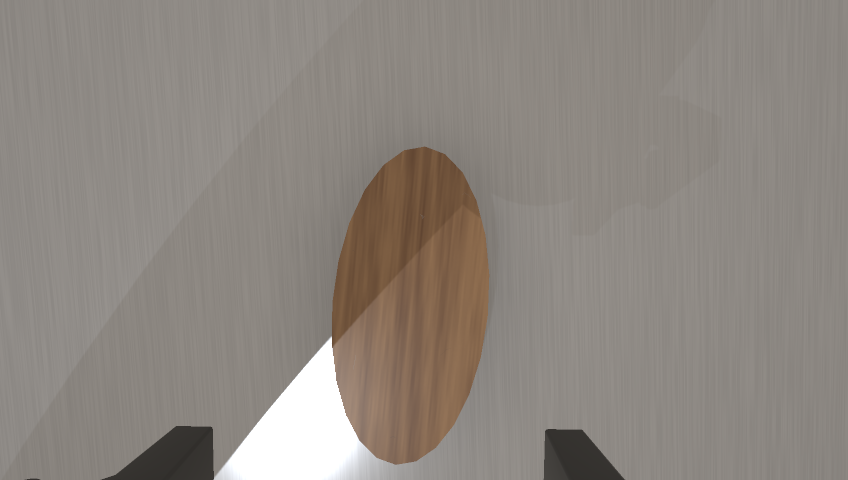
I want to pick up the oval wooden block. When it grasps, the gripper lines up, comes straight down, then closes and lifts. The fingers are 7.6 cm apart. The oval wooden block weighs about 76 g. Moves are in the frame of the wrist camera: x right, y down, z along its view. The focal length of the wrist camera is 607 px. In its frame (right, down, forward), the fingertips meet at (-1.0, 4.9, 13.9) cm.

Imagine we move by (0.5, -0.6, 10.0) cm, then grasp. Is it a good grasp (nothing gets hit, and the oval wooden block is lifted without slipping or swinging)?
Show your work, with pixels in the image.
Open fingertips: (312, 350) and (505, 351)
Their height above the table: 1.6 cm
Way in: clear.
The fingers overlap it by 0.6 cm from their tips.
Width at the pads: 5.7 cm
Once gripped, the pads press on it about 5° from head-on.
Weight: about 76 g
Center of mass: (410, 303), 1.8 cm horizontally from the middle of where it's gripped
The pads can hold that.
Answer: Yes

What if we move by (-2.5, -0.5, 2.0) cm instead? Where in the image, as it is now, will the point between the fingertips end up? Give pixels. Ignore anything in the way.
(290, 409)

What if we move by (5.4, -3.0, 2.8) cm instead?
(581, 310)

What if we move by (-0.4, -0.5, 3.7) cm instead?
(374, 391)

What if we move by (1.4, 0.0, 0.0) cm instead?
(440, 455)

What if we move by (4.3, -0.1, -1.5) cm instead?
(585, 475)

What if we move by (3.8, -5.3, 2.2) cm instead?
(526, 228)

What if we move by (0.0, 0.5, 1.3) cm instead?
(382, 457)

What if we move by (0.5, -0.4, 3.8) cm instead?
(404, 395)
